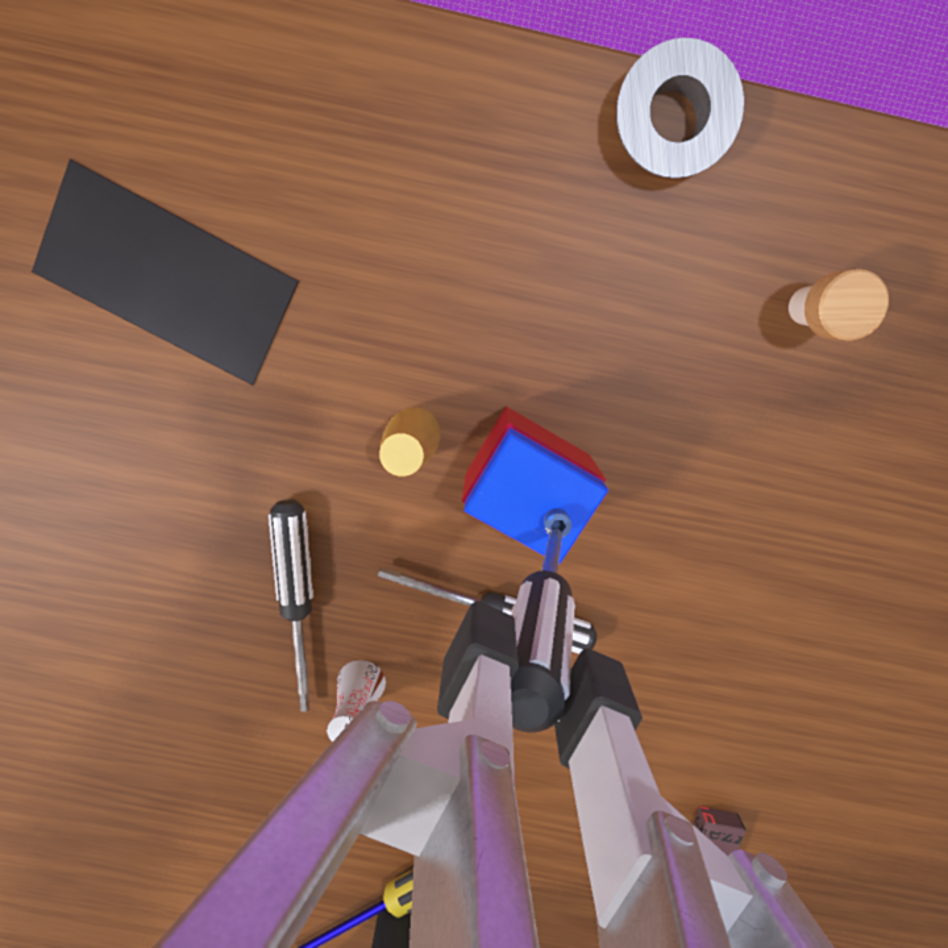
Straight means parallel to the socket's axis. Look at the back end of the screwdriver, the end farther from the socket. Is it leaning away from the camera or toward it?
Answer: Toward it
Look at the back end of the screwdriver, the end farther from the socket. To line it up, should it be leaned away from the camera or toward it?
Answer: Away
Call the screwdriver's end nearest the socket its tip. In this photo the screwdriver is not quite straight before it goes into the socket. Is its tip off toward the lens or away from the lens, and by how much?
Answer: Away from the lens, 4°
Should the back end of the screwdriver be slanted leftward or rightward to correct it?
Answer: It should be slanted rightward.
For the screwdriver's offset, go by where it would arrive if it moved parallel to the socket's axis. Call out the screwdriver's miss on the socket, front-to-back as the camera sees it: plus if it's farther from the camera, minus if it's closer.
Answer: +1.8 mm
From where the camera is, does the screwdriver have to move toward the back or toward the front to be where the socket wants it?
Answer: front
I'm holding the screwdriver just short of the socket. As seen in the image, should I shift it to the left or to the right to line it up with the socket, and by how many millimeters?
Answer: To the right, 1.8 mm
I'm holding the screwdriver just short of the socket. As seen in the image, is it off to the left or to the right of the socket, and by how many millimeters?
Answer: To the left, 1.8 mm
